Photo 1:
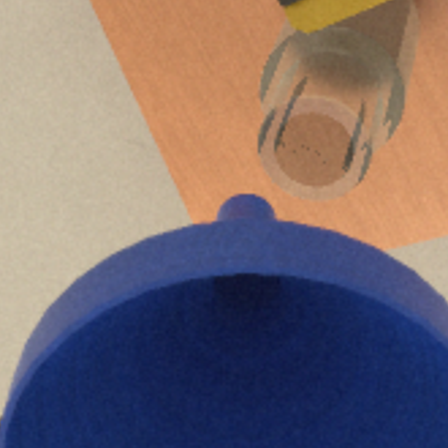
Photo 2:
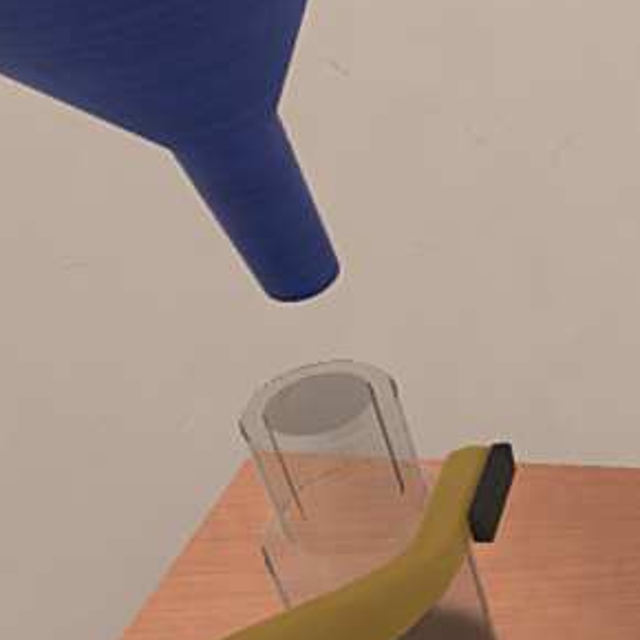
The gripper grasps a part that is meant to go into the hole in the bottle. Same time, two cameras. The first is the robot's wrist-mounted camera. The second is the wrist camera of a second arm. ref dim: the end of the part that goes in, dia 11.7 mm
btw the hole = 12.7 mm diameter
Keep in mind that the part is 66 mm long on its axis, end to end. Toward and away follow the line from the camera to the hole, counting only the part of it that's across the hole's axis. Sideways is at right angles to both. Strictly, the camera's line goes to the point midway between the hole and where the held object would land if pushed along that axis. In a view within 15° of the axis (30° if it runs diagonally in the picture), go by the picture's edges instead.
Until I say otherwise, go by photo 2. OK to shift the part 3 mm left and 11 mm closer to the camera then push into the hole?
Not yet. Swing the part's tail end 7 deg right and 10 deg farther from the camera, pivoting on its tip. Then make that move, and push it straight in.
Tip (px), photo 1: (246, 221)
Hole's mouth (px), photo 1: (313, 150)
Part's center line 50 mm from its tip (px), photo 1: (248, 407)
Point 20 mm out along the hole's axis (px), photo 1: (292, 214)
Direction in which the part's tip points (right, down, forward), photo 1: [0.00, -0.59, 0.81]
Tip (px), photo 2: (301, 275)
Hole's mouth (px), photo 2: (318, 402)
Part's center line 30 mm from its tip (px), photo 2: (187, 60)
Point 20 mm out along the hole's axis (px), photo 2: (266, 257)
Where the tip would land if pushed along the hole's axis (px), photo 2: (326, 350)
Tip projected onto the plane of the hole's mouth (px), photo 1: (259, 186)
